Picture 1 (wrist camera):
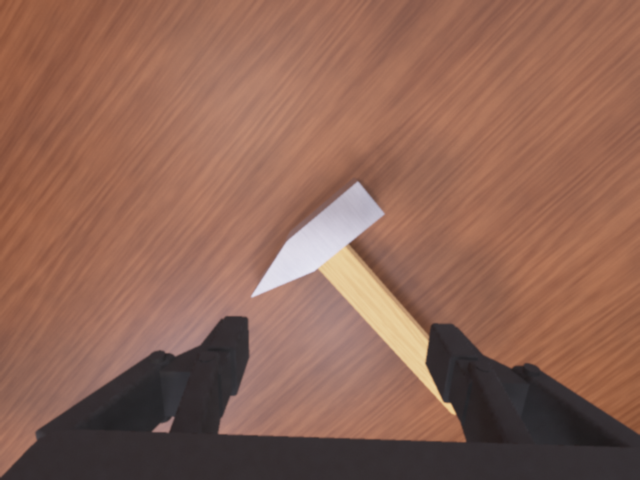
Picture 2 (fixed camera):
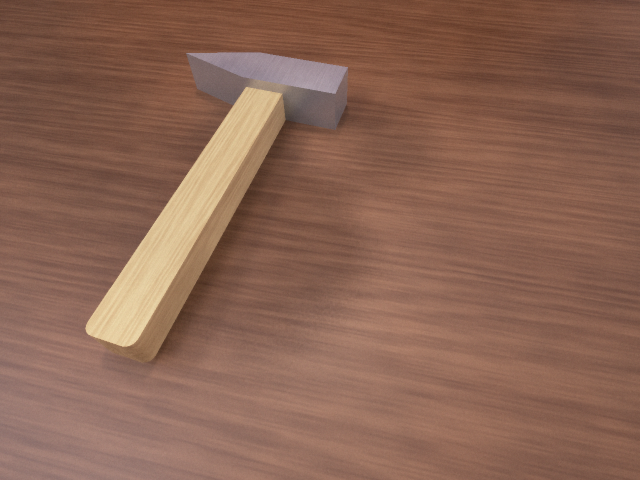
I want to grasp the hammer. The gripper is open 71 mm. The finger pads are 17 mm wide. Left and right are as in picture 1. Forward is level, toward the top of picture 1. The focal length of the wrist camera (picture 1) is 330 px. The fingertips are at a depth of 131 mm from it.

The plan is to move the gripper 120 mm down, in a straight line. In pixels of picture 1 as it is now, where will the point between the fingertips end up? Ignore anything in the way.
(330, 248)

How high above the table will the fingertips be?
11 mm

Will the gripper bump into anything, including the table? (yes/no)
yes
